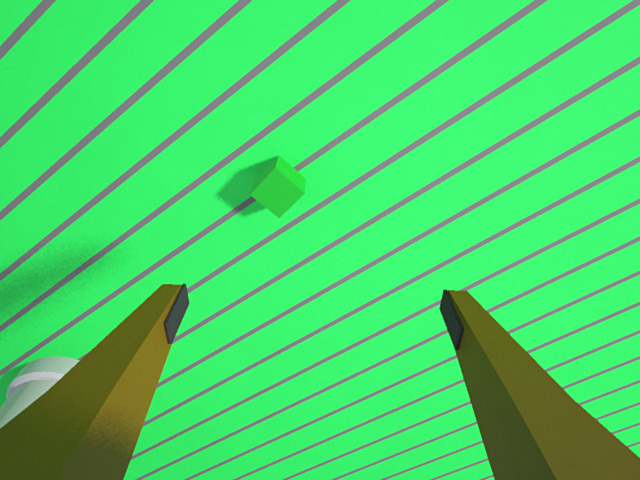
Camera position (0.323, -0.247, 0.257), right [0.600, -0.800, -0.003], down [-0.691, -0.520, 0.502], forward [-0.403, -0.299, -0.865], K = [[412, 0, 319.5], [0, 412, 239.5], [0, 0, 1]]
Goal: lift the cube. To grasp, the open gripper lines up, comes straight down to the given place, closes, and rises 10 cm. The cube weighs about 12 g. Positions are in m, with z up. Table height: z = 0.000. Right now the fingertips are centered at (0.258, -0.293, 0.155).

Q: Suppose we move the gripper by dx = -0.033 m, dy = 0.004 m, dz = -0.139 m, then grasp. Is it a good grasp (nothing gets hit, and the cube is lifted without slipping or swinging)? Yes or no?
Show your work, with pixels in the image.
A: Open fingertips: (219, 189) and (343, 191)
Their height above the table: 0.016 m
Way in: clear.
The fingers overlap it by 0.008 m from their tips.
Width at the pads: 0.033 m
Once gripped, the pads press on it head-on.
Weight: about 12 g
Center of mass: (279, 186), 0.001 m horizontally from the middle of where it's gripped
The pads can hold that.
Answer: Yes

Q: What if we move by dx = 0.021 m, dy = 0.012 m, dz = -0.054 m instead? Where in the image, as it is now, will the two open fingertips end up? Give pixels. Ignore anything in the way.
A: (223, 161) and (422, 165)

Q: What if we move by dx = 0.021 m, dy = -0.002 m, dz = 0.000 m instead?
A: (226, 251) and (495, 256)

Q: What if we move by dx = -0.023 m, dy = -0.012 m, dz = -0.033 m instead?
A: (209, 294) and (400, 298)

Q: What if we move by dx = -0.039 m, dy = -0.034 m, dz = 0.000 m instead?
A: (221, 403) and (431, 407)

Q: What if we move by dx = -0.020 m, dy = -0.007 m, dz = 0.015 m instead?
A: (163, 376) and (422, 381)

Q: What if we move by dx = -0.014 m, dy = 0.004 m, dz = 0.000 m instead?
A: (156, 313) and (401, 318)

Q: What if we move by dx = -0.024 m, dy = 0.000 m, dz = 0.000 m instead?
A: (153, 339) and (389, 344)

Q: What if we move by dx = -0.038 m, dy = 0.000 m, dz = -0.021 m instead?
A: (157, 322) and (357, 326)
